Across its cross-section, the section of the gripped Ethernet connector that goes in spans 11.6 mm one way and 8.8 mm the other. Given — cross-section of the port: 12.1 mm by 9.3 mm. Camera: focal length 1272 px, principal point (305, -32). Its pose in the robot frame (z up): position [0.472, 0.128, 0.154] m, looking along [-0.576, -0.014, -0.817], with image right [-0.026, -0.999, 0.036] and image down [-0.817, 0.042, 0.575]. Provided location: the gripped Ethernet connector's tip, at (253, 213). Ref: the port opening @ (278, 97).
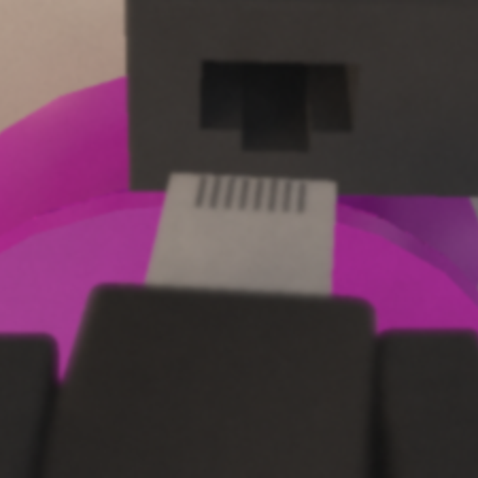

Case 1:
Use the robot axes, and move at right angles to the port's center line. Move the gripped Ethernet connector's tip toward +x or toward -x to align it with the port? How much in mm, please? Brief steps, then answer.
Move to the right ≈ 2.0 mm, along [-0.03, -1.00, 0.00]
Move away from the viewer ≈ -2.5 mm, along [-1.00, 0.03, 0.00]
x: 2.0 × -0.03 + -2.5 × -1.0 = 2.4 mm
So: +x, 2.4 mm
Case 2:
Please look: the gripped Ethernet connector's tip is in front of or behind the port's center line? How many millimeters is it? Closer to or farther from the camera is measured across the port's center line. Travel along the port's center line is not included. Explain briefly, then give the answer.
Tip at (253, 213), port at (278, 97)
Gap along the axis ≈ 9.8 mm
Pushed straight in, it lands at (253, 122)
Its miss has a component of 24.5 px away from the viewer
Scale that way ≈ 9.73 px/mm
Offset = 24.5 / 9.73 = 2.5 mm
So: behind, 2.5 mm
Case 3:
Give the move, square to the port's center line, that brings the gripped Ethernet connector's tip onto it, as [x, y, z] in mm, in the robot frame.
[2.5, -2.1, 0.0]
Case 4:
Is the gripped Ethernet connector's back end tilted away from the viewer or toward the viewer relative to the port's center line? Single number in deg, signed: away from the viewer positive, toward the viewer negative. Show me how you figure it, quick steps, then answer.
If it were straight, the gripped Ethernet connector would be seen about 46° from end-on
It's seen about 38° from end-on
Its back end leans 46 - 38 = 8° toward the viewer, so its tip points away from the viewer
So: -8
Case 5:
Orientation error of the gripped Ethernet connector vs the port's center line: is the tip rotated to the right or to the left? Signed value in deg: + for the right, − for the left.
5
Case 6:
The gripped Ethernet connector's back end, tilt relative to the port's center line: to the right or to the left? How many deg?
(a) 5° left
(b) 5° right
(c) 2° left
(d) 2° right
a
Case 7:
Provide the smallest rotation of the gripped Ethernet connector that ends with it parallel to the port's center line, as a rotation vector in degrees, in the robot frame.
[5, -9, 0]
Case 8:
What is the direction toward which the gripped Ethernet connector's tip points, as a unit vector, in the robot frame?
[-0.16, -0.08, -0.98]
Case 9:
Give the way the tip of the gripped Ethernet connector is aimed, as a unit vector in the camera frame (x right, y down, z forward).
[0.05, -0.44, 0.90]
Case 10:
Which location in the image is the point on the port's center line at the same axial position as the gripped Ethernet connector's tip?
(281, 188)
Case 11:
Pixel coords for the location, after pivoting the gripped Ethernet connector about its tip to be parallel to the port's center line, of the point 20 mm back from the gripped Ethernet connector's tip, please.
(254, 462)
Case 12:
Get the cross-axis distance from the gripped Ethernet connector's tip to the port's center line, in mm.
3.2 mm
